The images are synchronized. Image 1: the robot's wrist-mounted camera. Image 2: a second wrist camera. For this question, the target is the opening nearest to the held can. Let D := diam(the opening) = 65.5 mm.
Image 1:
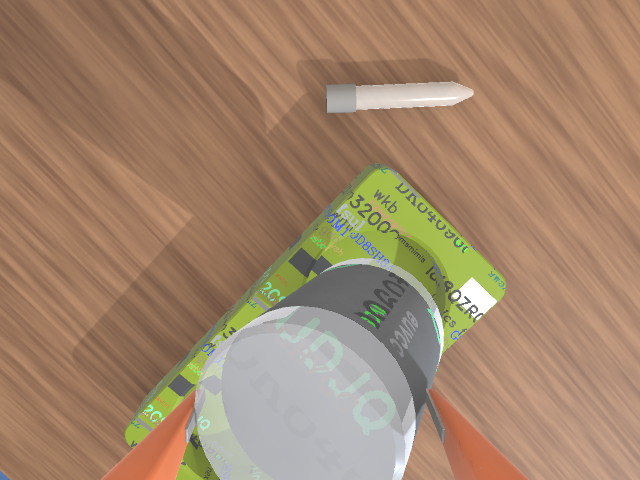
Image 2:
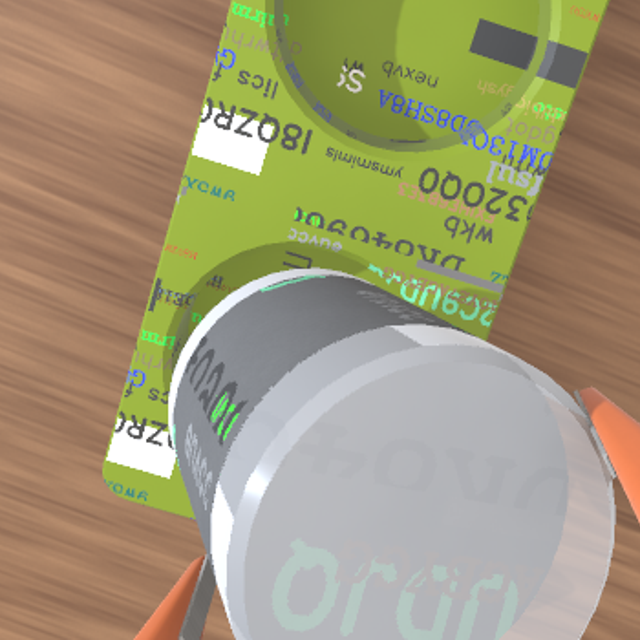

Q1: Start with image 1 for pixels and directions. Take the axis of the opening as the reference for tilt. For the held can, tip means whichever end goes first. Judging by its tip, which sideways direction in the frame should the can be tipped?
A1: Left
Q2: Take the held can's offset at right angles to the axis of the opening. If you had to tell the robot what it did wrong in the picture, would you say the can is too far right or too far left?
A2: I'd say it's too far left.
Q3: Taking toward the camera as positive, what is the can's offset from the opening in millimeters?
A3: -1.0 mm
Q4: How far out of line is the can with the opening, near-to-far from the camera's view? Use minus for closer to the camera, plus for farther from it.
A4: +1.0 mm
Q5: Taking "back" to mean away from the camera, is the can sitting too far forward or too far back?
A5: too far back
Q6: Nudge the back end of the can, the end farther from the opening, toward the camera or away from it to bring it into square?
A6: Away from it
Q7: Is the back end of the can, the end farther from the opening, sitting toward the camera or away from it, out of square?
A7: Toward the camera
